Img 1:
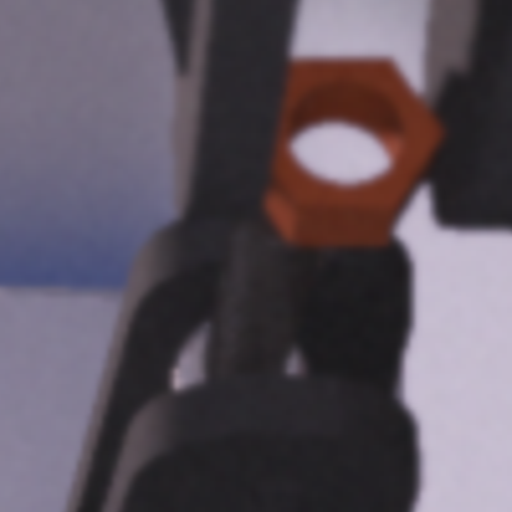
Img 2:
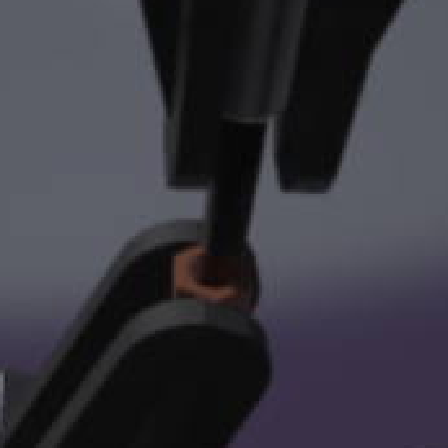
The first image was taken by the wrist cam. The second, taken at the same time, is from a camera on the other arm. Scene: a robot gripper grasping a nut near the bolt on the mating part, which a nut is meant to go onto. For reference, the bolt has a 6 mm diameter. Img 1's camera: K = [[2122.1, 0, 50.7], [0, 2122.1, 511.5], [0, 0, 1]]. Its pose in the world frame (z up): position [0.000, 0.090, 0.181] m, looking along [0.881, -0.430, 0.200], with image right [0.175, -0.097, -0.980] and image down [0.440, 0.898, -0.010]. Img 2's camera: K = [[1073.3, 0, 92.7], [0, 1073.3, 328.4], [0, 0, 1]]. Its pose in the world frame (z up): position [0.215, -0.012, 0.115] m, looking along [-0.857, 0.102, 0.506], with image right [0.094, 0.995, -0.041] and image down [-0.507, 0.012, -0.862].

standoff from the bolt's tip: 1.9 mm
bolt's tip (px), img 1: (287, 203)
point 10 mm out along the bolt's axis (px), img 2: (213, 301)
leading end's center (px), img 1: (336, 174)
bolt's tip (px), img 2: (222, 245)
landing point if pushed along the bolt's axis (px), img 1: (331, 190)

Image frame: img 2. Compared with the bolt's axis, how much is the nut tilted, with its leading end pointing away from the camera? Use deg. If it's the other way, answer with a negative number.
-3.8
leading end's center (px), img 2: (213, 270)
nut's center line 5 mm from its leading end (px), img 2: (211, 296)
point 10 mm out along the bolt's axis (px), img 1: (313, 110)
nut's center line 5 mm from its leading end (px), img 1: (345, 131)
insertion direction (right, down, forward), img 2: [0.03, -0.68, -0.73]

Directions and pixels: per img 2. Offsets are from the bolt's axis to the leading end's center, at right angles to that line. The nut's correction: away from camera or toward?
Away from the camera.
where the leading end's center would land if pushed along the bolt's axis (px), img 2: (215, 259)
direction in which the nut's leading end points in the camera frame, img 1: [0.02, 0.34, 0.94]

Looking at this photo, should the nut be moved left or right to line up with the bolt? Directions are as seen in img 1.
It should be moved left.

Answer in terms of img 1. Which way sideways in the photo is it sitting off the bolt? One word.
right
